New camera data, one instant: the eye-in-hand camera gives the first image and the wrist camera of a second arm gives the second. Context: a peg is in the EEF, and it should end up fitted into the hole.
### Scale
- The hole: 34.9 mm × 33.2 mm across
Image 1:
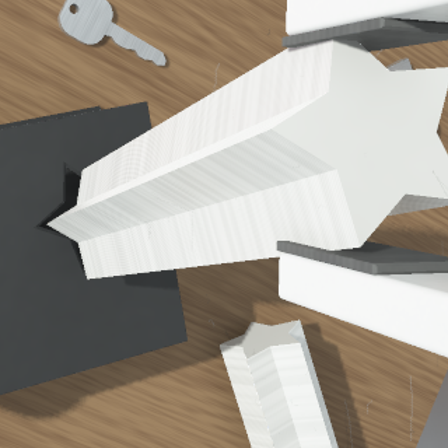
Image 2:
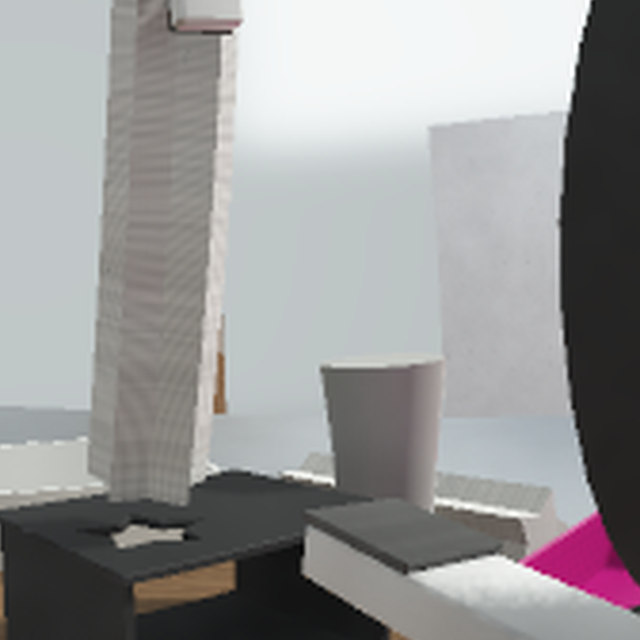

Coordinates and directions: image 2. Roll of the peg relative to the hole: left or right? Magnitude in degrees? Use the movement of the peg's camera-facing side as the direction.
12 deg left

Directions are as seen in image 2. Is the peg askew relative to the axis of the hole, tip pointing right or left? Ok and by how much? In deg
7 deg left

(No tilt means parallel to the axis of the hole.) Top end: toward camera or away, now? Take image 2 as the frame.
toward

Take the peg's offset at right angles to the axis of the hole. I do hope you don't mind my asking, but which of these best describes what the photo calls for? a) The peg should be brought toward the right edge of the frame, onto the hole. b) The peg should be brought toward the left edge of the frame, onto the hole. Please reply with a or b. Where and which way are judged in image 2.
b

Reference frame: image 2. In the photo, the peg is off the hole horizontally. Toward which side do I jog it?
The left side

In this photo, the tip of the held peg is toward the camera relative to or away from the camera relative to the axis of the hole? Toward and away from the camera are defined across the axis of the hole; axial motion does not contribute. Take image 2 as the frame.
Away
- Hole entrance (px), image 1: (91, 214)
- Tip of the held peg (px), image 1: (101, 223)
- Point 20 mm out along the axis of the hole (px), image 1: (113, 221)
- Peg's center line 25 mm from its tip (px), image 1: (128, 214)
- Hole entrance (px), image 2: (145, 530)
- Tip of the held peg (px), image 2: (146, 483)
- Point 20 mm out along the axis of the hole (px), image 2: (143, 461)
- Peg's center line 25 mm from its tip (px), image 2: (153, 400)
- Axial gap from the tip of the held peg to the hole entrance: 0.0131 m
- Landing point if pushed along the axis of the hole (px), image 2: (148, 528)
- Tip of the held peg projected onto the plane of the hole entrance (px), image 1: (87, 219)

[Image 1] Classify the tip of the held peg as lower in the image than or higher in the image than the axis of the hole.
Lower

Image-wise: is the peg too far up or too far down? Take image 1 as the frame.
Too far down

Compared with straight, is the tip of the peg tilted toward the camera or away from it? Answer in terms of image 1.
The tip is tilted 6° away from the camera.

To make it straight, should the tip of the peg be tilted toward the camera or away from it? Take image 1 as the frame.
The tip should be tilted 6° toward the camera.
